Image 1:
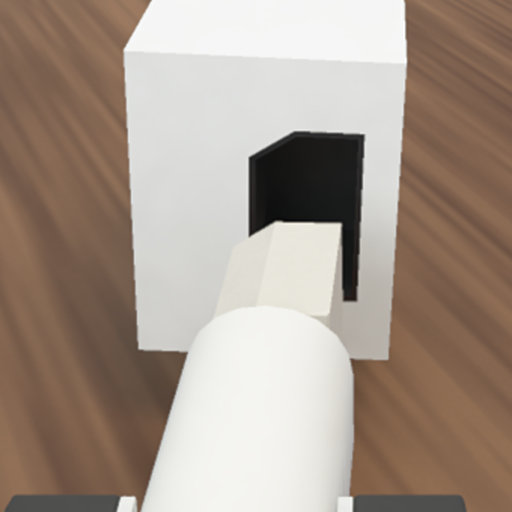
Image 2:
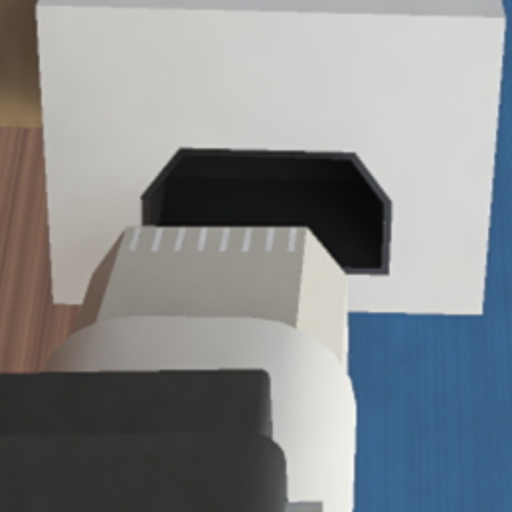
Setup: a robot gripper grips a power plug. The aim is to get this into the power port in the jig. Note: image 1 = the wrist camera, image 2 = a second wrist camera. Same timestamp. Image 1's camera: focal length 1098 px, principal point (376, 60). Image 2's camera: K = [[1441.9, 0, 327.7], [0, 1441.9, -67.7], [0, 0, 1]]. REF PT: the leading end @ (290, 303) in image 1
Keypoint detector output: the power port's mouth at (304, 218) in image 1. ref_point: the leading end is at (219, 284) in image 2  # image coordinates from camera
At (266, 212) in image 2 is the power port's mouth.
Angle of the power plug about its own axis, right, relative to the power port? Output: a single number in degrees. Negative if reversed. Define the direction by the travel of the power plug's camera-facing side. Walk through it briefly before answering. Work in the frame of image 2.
Across its leading end, its midline runs from (93, 283) to (346, 285)
Matched to the power port, that would run from (93, 279) to (346, 290)
So it's rolled about 3° left
Answer: -3

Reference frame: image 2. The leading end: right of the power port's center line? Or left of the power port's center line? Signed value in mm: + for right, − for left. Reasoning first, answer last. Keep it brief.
Leading end at (219, 284), power port at (266, 212)
Gap along the axis ≈ 12.7 mm
Pushed straight in, it lands at (230, 204)
Its miss has a component of 37.2 px left
Scale that way ≈ 10.45 px/mm
Offset = 37.2 / 10.45 = 3.6 mm
Answer: -3.6

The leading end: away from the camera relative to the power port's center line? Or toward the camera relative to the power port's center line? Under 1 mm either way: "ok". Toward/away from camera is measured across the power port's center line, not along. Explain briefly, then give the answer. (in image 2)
Image 2: leading end at (219, 284), power port at (266, 212)
Image 1: leading end at (290, 303), power port at (304, 218)
Let g be the gap along the axis, d the offset away from image 2's camera, and s the offset to the right in image 2
s ≈ -3.6 mm
In image 2 it looks 6.5 mm out along the axis: 0.55 g + 0.83 d + 0.02 s = 6.5
In image 1 it looks -0.4 mm across the axis (right is positive): 1.0 d = -0.4
Solving: g = 12.6 mm, d = -0.4 mm
Answer: ok

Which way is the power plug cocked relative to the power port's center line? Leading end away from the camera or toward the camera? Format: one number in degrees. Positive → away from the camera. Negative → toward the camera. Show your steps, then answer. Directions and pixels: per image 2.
If it were straight, the power plug would be seen about 36° from end-on
It's seen about 35° from end-on
Its back end leans 36 - 35 = 1° toward the camera, so its leading end points away from the camera
Answer: 1

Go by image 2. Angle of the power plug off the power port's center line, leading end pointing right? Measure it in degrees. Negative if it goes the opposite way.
2

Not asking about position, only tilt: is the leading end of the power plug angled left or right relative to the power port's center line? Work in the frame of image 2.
Right
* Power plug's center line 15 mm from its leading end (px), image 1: (273, 396)
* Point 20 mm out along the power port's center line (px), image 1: (292, 318)
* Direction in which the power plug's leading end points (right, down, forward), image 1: [0.04, -0.43, 0.90]
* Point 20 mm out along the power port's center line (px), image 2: (255, 347)
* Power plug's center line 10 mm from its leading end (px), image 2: (206, 356)
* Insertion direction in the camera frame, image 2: [0.01, -0.38, 0.92]
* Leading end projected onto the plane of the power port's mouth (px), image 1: (298, 242)
